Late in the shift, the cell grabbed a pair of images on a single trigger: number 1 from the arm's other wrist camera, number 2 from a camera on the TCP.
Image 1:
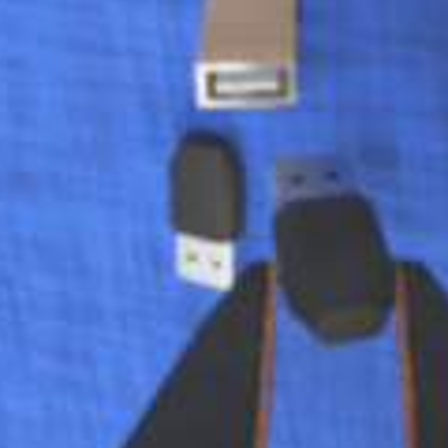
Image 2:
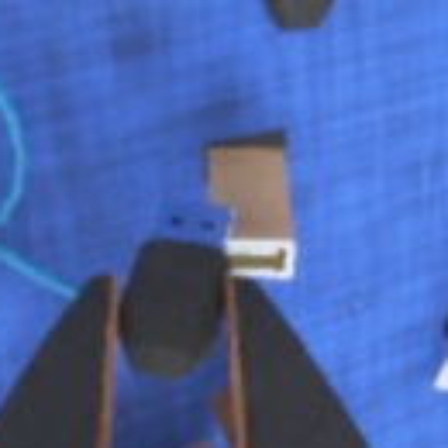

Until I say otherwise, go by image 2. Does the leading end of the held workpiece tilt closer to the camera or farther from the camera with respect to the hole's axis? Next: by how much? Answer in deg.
Farther, 1°

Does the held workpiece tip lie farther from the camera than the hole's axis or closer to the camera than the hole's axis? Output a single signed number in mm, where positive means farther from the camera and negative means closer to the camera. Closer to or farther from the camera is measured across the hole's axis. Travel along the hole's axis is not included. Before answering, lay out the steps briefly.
Image 2: leading end at (197, 212), hole at (250, 258)
Image 1: leading end at (307, 166), hole at (246, 84)
Let g be the gap along the axis, d the offset away from image 2's camera, and s the offset to the right in image 2
s ≈ -8.9 mm
In image 2 it looks -7.3 mm out along the axis: 0.65 g + 0.76 d + 0.03 s = -7.3
In image 1 it looks 11.7 mm out along the axis: 0.54 g - 0.84 d + 0.1 s = 11.7
Solving: g = 3.8 mm, d = -12.5 mm
Answer: -12.5

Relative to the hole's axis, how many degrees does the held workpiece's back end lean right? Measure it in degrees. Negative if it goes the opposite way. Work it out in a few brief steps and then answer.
Leading end at (197, 212)
30 mm back along its center line: (161, 349)
If it were straight, that would be at (194, 353)
The difference has a component of 33.6 px left
At about 7.17 px/mm, that's 33.6 / 7.17 = 4.7 mm
Its back end leans asin(4.7 / 30) = 9° that way, so its leading end points right
Answer: -9

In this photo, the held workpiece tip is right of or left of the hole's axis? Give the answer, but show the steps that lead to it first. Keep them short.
Leading end at (197, 212), hole at (250, 258)
Gap along the axis ≈ 3.9 mm
Pushed straight in, it lands at (198, 197)
Its miss has a component of 51.2 px left
Scale that way ≈ 5.75 px/mm
Offset = 51.2 / 5.75 = 8.9 mm
Answer: Left

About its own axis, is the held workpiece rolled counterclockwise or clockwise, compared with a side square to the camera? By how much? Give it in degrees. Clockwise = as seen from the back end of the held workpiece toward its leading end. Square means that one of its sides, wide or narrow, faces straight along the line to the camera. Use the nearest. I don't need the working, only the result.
Counterclockwise, 12°
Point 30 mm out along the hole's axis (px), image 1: (236, 216)
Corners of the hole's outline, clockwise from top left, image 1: (204, 70), (287, 68), (288, 98), (205, 100)
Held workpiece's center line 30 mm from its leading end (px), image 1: (348, 313)
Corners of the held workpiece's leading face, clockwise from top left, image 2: (163, 197), (233, 205), (232, 228), (163, 219)
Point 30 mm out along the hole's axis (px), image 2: (258, 401)
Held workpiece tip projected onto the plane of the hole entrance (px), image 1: (307, 151)

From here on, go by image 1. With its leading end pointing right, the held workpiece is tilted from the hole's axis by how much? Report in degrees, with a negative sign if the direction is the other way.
-9

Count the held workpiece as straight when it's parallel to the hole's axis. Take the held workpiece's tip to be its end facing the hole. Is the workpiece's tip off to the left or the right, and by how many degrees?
The left, 9°
